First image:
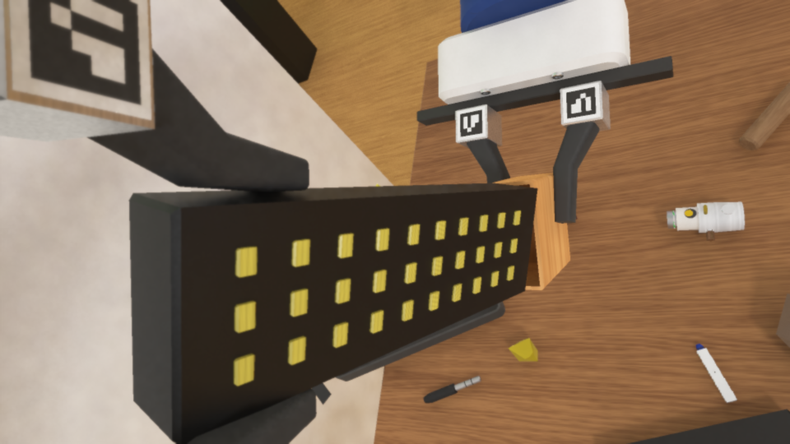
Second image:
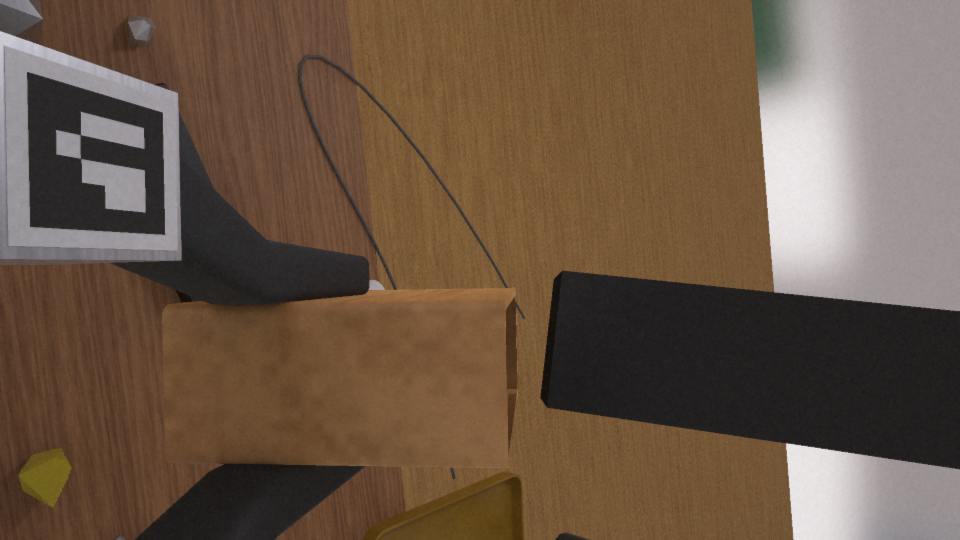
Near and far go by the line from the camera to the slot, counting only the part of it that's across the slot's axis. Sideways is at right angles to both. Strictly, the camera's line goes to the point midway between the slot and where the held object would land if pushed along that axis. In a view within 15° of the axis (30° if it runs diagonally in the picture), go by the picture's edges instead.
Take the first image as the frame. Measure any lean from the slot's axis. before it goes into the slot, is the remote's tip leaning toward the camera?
yes
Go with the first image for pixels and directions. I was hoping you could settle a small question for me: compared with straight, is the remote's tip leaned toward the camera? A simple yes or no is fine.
Yes
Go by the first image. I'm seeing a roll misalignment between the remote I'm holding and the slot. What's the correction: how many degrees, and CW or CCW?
11.5° CCW
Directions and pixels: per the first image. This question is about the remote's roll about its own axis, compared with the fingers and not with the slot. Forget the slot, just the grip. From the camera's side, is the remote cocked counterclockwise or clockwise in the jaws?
clockwise
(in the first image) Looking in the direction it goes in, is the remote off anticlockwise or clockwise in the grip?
clockwise
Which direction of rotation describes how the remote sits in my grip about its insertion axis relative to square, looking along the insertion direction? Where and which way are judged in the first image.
Clockwise
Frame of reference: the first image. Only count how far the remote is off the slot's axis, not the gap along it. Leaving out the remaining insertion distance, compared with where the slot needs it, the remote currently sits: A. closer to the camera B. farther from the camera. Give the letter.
A
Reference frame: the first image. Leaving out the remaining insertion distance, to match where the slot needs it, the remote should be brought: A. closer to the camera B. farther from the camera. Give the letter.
B
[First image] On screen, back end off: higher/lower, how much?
Higher, 7.6°
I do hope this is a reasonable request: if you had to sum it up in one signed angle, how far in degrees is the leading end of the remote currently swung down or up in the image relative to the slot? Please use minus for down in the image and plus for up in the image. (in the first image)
-7.6°
